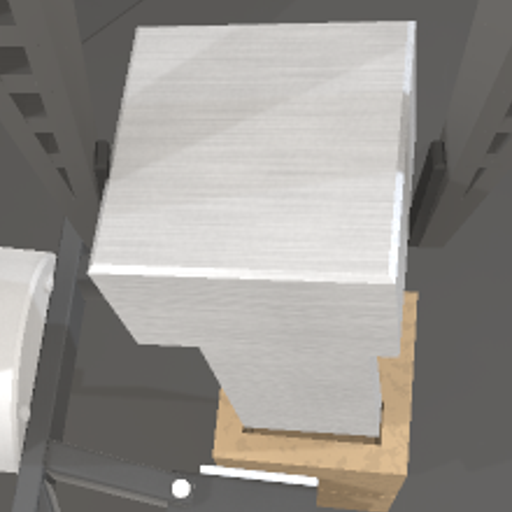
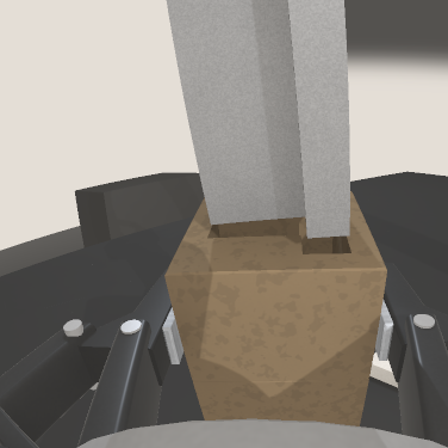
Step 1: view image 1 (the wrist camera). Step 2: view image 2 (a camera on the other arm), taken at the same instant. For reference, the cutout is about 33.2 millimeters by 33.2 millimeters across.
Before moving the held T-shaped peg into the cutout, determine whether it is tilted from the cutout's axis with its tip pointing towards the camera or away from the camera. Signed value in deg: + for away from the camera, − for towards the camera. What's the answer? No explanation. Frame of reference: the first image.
-4.1
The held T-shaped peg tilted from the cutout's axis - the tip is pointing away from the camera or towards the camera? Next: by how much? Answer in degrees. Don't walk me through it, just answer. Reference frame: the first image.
Towards, 4.1°
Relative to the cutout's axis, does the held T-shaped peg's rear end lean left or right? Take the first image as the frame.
Left
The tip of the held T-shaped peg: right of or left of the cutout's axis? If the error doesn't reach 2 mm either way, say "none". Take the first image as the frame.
none
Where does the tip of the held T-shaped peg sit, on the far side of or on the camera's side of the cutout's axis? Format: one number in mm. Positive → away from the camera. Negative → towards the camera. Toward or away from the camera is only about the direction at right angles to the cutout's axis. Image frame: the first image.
-0.3
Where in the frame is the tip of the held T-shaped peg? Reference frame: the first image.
(317, 368)
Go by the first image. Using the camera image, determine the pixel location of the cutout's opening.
(316, 372)
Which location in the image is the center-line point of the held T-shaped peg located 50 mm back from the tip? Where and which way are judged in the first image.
(291, 275)
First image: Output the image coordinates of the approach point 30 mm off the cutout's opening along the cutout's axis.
(317, 332)
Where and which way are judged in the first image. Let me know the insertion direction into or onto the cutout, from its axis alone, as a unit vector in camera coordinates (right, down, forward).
[0.08, 0.30, 0.95]
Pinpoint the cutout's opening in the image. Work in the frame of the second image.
(276, 222)
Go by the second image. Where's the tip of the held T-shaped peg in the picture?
(277, 205)
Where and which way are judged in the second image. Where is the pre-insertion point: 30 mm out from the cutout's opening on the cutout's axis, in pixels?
(271, 103)
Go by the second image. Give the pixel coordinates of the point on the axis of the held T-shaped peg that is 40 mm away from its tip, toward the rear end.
(258, 40)
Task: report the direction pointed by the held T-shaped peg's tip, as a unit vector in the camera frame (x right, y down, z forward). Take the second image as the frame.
[0.09, 0.75, 0.65]
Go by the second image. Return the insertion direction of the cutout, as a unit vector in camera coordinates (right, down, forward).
[0.03, 0.82, 0.57]
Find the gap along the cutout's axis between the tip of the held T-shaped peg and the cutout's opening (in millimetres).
4.7 mm
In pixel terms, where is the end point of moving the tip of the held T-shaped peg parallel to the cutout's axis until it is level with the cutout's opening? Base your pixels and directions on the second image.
(278, 222)
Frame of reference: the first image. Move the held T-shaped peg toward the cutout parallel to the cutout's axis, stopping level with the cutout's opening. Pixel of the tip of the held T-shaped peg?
(316, 374)
